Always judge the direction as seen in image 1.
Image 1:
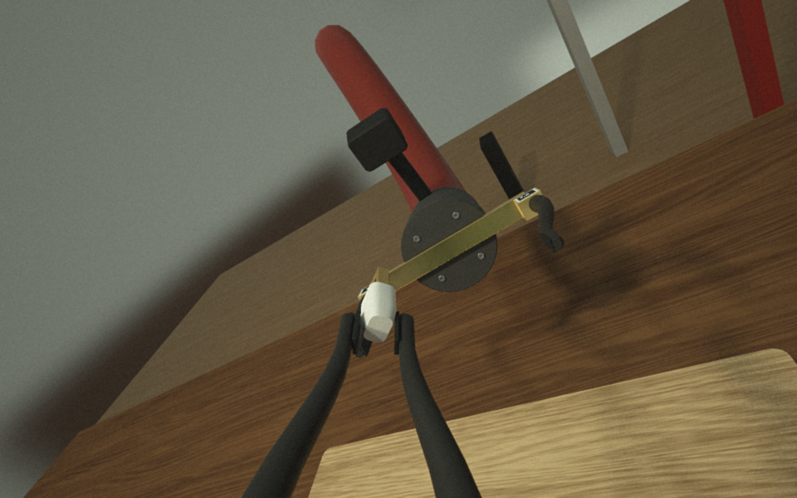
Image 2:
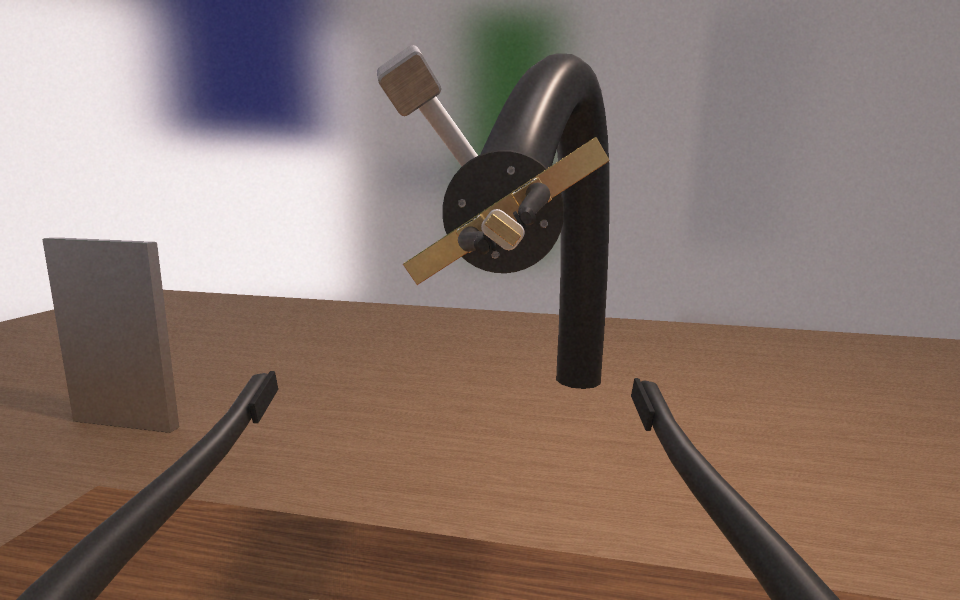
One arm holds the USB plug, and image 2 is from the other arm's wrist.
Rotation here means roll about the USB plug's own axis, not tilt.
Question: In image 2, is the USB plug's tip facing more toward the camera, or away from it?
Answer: toward

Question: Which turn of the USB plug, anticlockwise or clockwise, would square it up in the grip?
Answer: anticlockwise

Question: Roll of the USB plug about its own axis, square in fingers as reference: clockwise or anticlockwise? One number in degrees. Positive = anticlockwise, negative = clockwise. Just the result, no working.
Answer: -20
